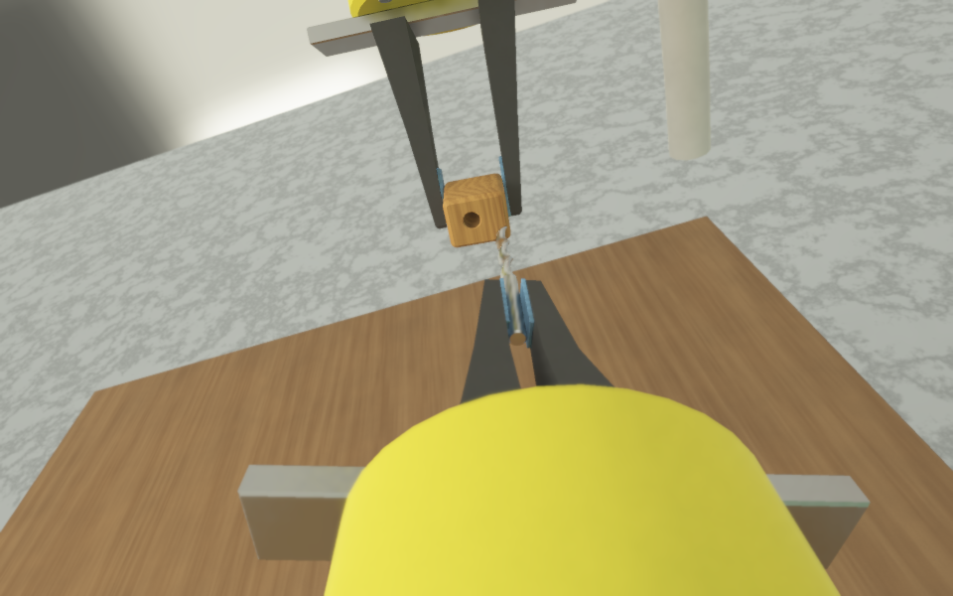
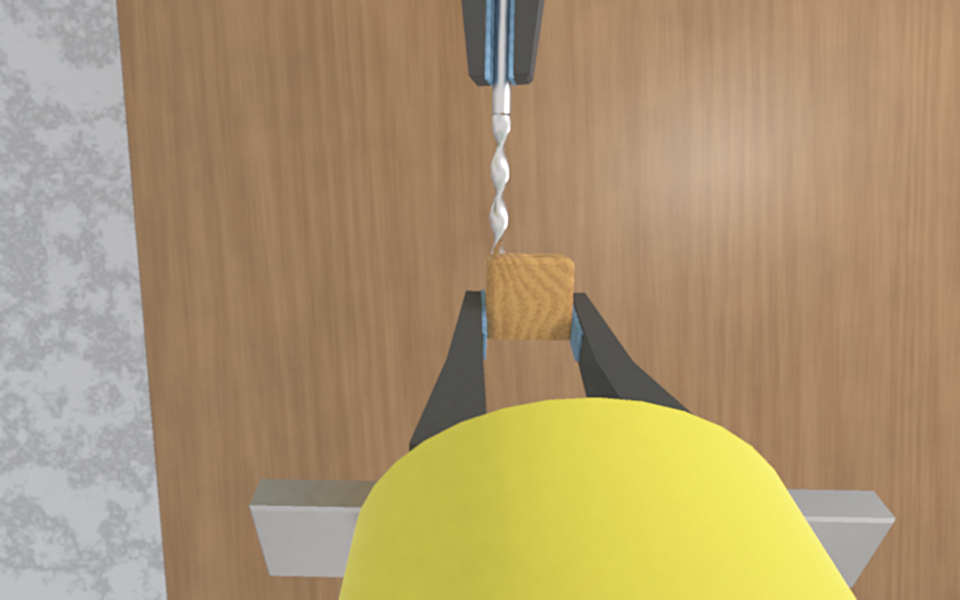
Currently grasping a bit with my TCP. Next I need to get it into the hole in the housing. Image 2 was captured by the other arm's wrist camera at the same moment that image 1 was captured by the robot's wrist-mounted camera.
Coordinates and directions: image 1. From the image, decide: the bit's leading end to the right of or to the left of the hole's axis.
right
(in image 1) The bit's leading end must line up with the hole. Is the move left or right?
left
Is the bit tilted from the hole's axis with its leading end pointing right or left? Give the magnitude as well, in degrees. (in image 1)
0°
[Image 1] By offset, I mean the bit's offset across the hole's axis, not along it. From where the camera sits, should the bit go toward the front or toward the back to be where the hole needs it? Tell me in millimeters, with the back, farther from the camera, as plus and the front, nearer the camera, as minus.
-5.1 mm
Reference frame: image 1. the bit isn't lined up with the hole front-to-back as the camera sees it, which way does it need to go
forward, toward the camera
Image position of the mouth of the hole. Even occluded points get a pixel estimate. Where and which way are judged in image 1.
(471, 220)
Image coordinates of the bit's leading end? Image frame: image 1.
(501, 230)
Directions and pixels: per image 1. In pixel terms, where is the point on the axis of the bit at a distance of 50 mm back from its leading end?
(512, 304)
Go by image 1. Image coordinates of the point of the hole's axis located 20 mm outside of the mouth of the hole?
(472, 244)
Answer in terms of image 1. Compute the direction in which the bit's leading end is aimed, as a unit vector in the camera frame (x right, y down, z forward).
[0.00, -0.53, 0.85]
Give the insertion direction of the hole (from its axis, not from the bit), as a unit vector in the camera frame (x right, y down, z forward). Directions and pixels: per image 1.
[0.00, -0.53, 0.85]
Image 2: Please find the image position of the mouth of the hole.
(535, 255)
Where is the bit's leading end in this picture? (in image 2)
(497, 253)
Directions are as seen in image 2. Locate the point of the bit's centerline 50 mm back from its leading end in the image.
(502, 63)
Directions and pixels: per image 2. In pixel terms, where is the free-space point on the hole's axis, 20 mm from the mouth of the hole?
(538, 179)
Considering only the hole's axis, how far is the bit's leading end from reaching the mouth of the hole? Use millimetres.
0.2 mm
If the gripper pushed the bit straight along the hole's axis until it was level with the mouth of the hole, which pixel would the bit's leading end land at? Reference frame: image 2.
(497, 253)
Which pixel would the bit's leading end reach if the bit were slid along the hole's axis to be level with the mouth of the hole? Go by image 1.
(501, 230)
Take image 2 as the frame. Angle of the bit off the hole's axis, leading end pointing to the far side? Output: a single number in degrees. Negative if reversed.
0
